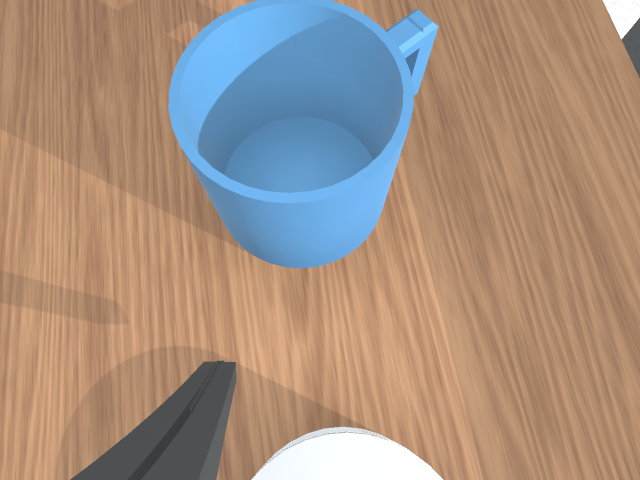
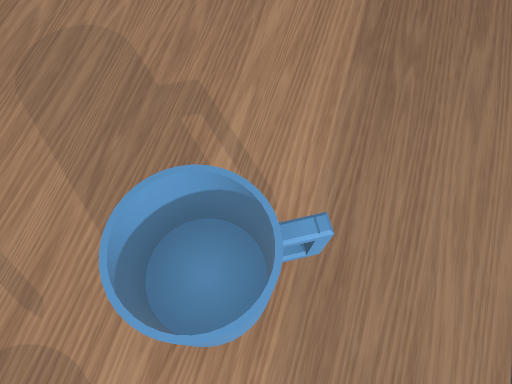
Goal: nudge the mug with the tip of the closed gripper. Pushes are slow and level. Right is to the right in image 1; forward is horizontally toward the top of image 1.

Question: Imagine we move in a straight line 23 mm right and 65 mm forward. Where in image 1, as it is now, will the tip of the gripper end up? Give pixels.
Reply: [286, 209]

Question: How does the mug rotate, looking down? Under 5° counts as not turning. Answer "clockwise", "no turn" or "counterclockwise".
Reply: no turn

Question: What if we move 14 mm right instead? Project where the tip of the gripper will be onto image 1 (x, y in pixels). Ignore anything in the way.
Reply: [258, 369]
